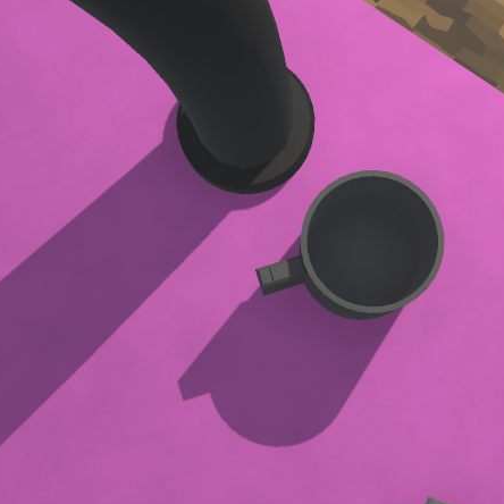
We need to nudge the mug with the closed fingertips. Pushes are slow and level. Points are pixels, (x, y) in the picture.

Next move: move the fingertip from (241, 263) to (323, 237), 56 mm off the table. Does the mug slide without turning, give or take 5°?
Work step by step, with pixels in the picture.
In the picture, it goes mostly right.
The center of mass is at (356, 254).
The push's line passes above the center of mass.
Pushing right, above the center of mass, turns it clockwise.
Answer: No.
